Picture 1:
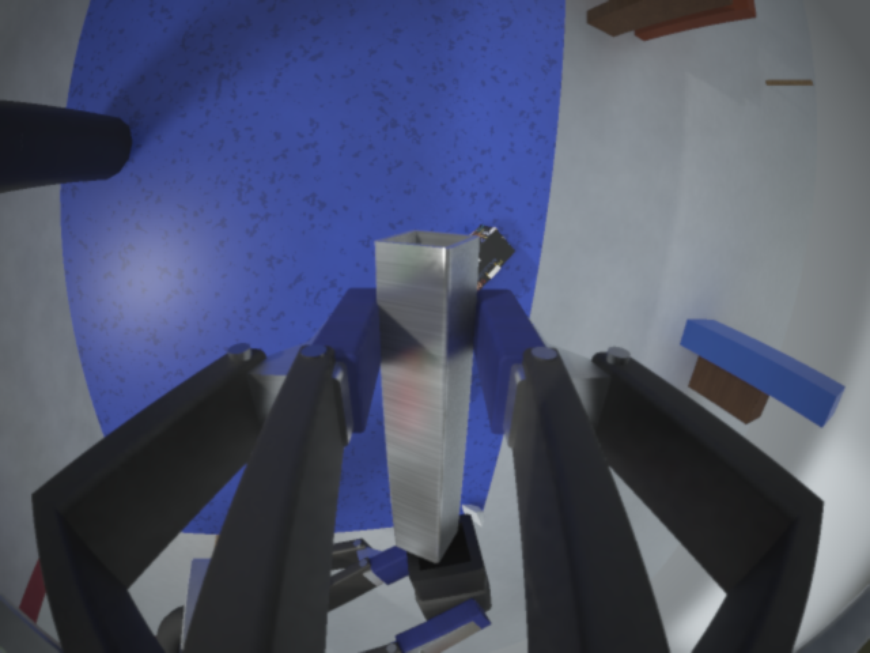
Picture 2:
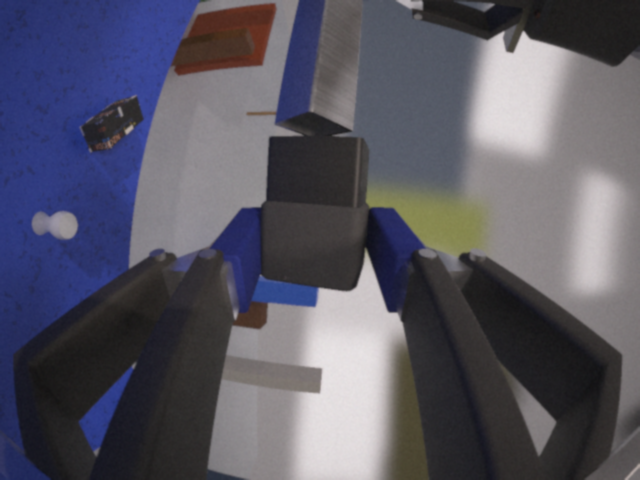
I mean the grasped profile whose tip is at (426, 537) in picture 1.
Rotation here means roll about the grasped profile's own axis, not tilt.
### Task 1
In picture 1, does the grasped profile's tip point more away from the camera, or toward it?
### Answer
away

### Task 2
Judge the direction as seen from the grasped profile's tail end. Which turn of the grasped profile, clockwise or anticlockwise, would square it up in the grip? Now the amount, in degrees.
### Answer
26.9° anticlockwise

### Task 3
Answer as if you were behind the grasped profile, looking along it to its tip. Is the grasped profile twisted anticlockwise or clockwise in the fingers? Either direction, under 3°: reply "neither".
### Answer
clockwise
